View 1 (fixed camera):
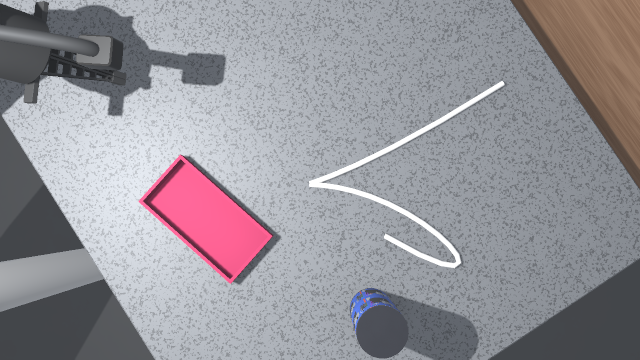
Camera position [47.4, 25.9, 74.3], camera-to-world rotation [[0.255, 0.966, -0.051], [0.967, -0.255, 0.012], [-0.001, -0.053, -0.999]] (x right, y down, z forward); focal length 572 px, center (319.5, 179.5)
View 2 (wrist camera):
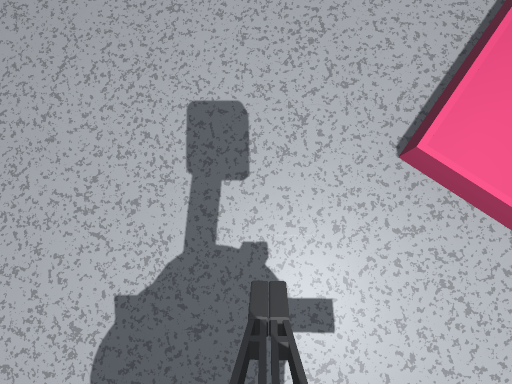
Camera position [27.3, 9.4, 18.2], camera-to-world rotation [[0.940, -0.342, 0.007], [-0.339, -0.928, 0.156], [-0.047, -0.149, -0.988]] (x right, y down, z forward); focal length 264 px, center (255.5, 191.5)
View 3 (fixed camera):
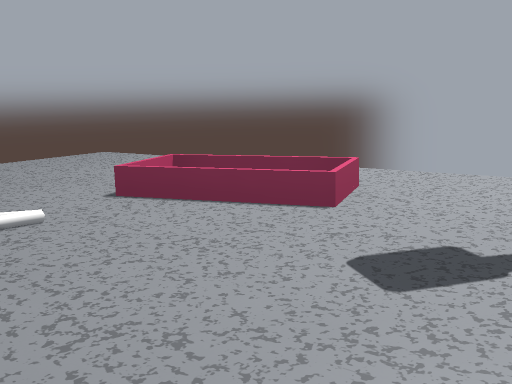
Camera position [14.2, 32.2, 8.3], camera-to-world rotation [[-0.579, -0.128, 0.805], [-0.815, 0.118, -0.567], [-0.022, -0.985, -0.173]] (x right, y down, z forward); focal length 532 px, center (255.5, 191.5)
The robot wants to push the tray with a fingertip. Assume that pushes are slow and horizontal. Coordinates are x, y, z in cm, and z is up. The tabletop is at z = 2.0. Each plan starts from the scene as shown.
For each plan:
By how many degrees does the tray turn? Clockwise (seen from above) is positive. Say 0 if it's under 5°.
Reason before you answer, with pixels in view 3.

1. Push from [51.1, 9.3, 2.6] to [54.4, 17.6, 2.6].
Center of mass: [239, 181]
Path: [224, 170] to [111, 176]
Looking along the push, its line passes 6.8 cm right of the center of mass.
Pushing on the right turns it counterclockwise.
Answer: -11

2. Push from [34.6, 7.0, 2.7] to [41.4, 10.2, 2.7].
Center of mass: [239, 181]
Path: [405, 191] to [291, 183]
Looking along the push, its line passes 0.1 cm right of the center of mass.
That leaves almost no lever to turn it.
Answer: 0

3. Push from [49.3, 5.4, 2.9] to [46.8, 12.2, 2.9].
Center of mass: [239, 181]
Path: [275, 164] to [222, 176]
Looking along the push, its line passes 1.9 cm right of the center of mass.
Pushing on the right turns it counterclockwise.
Answer: -20
